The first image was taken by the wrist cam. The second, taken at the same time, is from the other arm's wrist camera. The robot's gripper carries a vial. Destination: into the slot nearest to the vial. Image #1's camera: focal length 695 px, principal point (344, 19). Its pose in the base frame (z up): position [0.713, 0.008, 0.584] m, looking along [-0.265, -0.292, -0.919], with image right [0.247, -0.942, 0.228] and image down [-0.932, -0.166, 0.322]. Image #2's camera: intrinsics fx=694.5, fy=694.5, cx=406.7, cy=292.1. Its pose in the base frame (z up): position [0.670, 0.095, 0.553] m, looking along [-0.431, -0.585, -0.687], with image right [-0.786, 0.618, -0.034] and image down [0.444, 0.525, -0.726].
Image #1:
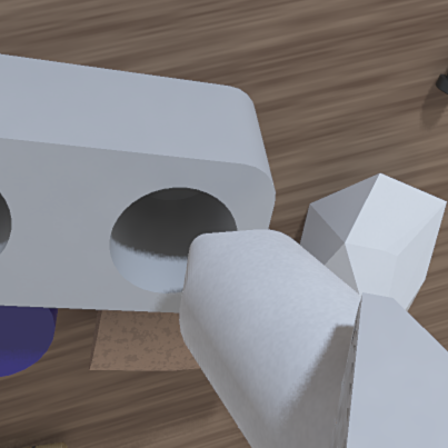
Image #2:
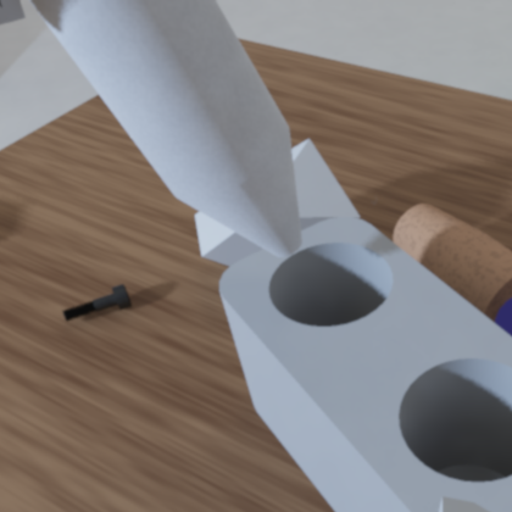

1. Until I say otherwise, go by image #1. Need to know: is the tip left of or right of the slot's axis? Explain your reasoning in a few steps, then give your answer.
Tip at (204, 248), slot at (174, 241)
Gap along the axis ≈ 10.6 mm
Pushed straight in, it lands at (202, 219)
Its miss has a component of 28.1 px right
Scale that way ≈ 4.51 px/mm
Offset = 28.1 / 4.51 = 6.2 mm
=> Right
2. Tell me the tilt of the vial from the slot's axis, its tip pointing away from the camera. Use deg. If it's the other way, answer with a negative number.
11
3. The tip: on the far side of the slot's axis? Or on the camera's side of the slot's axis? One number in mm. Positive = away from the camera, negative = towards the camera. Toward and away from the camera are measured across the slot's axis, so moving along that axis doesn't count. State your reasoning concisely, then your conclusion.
Image #1: tip at (204, 248), slot at (174, 241)
Image #2: tip at (288, 247), slot at (331, 282)
Let g be the gap along the axis, d the offset away from image #1's camera, and s the offset to the right in image #1
s ≈ 6.2 mm
In image #1 it looks 1.9 mm out along the axis: 0.59 g + 0.81 d - 0.03 s = 1.9
In image #2 it looks -8.0 mm across the axis (right is positive): 0.76 d - 0.65 s = -8.0
Solving: g = 10.7 mm, d = -5.2 mm
=> -5.2
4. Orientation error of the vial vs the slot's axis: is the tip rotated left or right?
Left
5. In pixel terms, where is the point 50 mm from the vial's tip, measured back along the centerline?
(317, 376)
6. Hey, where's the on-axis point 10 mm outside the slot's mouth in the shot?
(175, 270)
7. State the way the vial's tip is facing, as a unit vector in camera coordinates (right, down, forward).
[-0.52, -0.11, 0.85]
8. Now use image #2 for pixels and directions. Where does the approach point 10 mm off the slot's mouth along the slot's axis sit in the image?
(326, 248)
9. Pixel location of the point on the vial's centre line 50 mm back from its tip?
(150, 36)
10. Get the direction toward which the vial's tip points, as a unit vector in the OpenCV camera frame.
[0.39, 0.70, 0.59]
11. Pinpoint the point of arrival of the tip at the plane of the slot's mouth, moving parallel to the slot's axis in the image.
(295, 282)
